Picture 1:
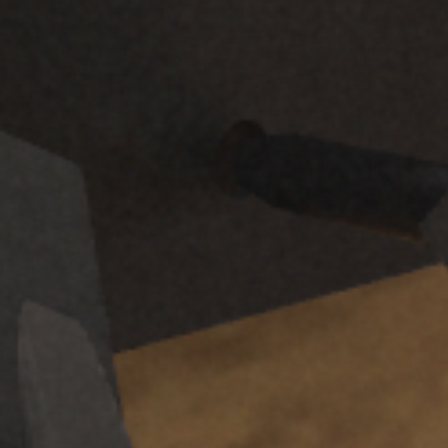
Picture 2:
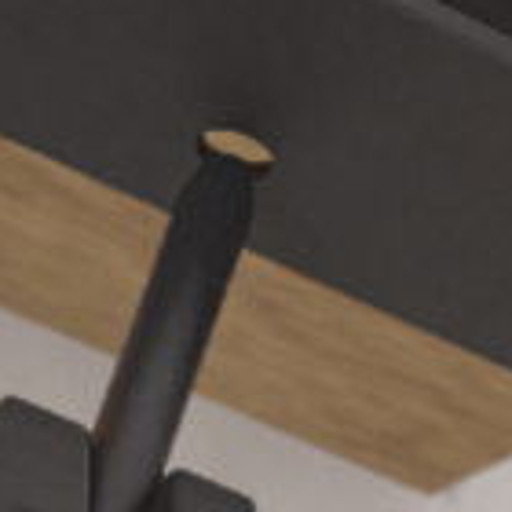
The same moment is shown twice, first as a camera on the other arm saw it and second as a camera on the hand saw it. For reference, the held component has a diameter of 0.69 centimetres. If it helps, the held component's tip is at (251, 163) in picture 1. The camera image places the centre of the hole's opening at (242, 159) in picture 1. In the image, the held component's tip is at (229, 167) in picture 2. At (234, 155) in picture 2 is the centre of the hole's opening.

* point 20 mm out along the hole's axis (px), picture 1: (416, 198)
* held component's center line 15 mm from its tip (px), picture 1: (381, 192)
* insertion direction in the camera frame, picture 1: [-0.62, -0.16, 0.77]
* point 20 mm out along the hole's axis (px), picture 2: (163, 353)
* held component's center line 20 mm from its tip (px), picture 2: (158, 365)
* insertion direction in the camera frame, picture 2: [0.32, -0.89, 0.32]
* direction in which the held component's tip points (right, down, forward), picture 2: [0.32, -0.89, 0.32]
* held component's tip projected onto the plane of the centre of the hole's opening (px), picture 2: (233, 156)
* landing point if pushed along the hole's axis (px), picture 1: (242, 161)

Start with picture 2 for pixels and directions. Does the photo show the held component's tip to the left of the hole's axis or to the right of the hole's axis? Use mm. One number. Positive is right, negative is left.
0.0
